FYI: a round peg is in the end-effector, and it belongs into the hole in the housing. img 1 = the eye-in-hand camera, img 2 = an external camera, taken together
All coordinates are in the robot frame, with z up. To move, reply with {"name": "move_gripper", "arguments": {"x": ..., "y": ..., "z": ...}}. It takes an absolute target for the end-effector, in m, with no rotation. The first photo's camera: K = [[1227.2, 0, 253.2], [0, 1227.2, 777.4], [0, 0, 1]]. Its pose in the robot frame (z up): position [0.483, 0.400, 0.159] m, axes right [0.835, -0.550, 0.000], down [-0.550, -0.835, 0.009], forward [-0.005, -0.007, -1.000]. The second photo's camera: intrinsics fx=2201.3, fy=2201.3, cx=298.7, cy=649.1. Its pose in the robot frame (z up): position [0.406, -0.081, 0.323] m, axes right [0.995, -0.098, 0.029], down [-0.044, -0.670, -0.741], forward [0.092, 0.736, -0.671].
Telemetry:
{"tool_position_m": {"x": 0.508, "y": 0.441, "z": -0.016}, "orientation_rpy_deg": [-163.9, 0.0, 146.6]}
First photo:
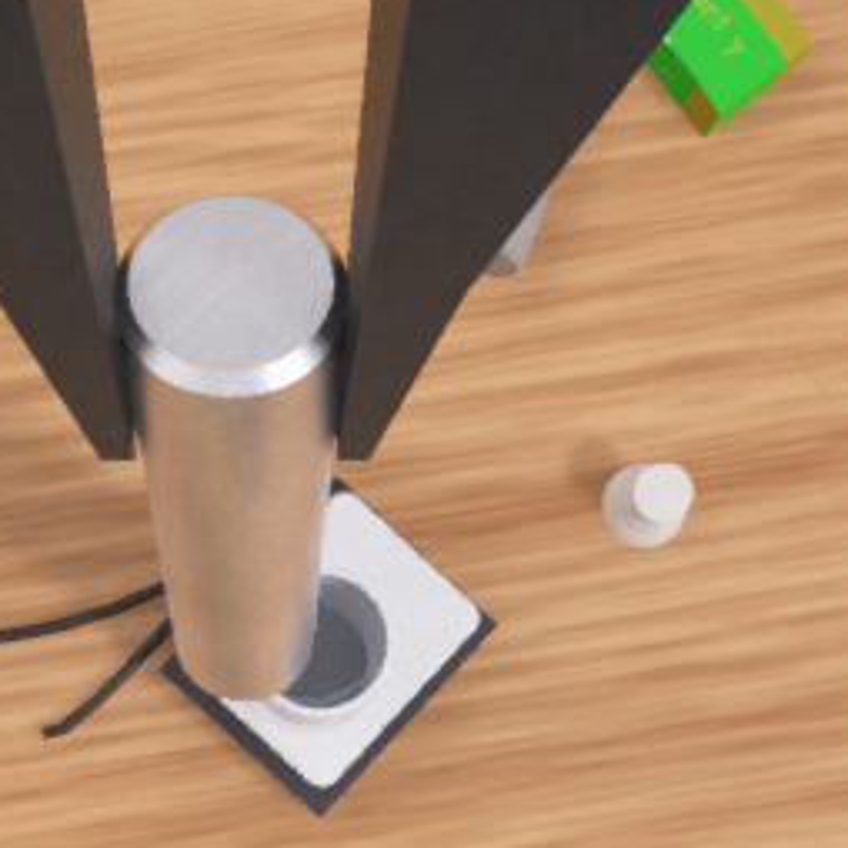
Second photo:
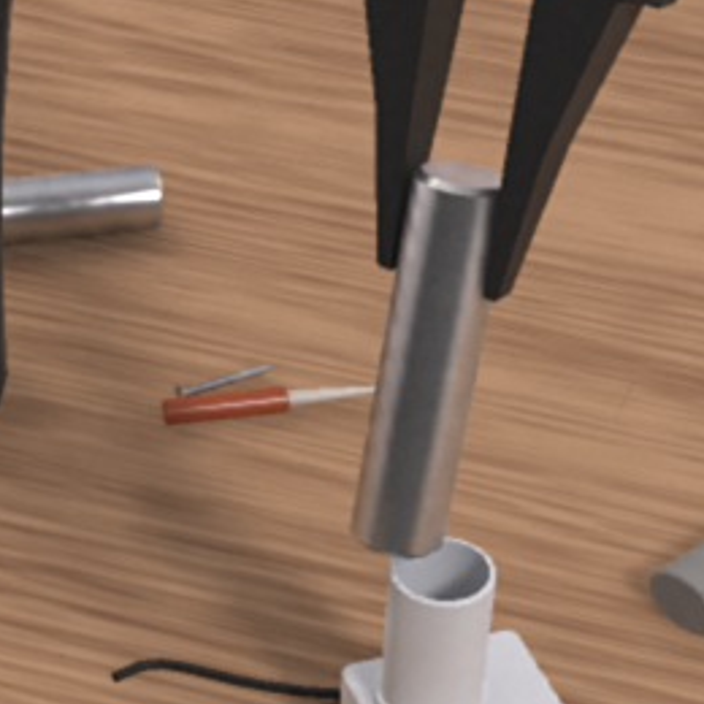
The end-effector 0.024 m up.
{"name": "move_gripper", "arguments": {"x": 0.508, "y": 0.441, "z": 0.008}}
